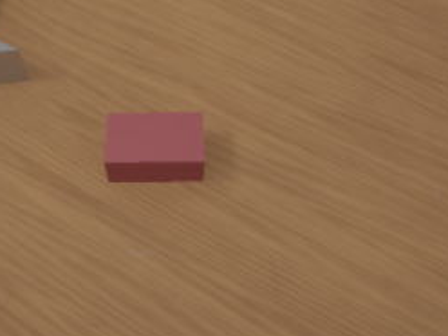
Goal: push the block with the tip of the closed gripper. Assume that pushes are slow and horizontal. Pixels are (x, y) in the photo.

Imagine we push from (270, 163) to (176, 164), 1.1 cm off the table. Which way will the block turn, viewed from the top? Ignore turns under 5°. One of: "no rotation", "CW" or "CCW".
CW
